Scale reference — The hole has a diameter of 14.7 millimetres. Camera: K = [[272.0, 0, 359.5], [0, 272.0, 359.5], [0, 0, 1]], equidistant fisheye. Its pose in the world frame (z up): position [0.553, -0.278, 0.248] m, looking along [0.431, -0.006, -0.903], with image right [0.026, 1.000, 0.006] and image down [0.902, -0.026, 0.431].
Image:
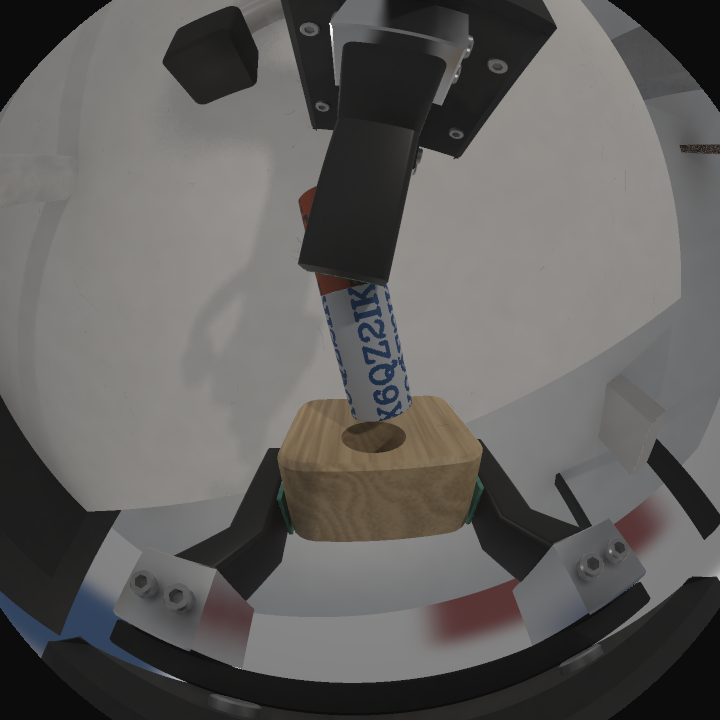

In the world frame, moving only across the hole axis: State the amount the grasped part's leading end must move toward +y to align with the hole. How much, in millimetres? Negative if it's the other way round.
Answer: -2.1

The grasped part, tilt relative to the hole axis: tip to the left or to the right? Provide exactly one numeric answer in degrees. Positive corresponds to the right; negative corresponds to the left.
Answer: +12

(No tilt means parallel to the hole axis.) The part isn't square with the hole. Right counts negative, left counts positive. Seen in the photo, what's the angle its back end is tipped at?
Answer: 12°

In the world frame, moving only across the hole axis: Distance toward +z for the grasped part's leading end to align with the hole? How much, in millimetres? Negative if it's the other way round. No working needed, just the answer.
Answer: +3.5

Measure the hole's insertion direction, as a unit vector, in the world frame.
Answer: [0.98, 0.00, 0.21]

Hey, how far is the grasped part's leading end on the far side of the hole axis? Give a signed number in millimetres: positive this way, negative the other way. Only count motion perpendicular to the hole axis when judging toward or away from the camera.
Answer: +3.7

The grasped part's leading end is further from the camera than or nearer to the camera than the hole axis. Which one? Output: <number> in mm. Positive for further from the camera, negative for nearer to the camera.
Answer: +3.7

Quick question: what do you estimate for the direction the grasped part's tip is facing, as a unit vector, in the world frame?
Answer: [0.95, 0.21, 0.22]
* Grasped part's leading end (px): (381, 408)
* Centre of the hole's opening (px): (373, 435)
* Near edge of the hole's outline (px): (373, 453)
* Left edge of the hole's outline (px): (341, 435)
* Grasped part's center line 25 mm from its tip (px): (356, 301)
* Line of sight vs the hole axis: 61 degrees
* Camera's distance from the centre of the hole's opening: 6.2 cm
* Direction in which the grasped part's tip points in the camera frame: [0.23, 0.95, 0.21]
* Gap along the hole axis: 5.2 mm
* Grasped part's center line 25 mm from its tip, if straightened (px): (380, 298)
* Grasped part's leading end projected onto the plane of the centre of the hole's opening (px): (381, 428)
